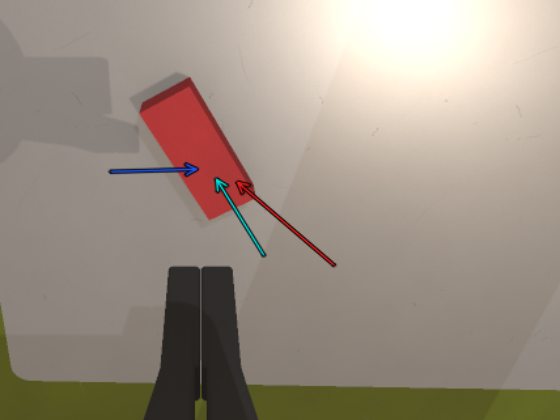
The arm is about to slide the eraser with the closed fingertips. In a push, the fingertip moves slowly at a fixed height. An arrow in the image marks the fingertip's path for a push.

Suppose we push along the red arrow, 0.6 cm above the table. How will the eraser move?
It slides along with almost no turn.
